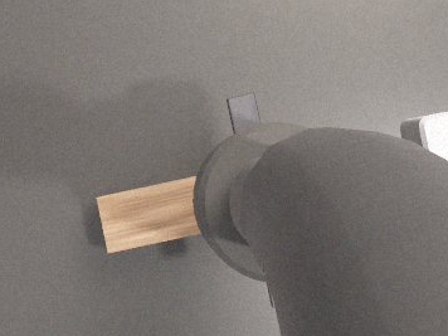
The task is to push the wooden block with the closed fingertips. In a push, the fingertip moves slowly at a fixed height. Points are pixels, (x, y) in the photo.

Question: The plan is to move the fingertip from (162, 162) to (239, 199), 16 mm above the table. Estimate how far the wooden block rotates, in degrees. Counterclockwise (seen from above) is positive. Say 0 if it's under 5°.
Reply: -22

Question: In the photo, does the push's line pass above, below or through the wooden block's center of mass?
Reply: Above it

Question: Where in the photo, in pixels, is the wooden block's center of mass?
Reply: (159, 212)

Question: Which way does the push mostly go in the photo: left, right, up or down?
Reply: right
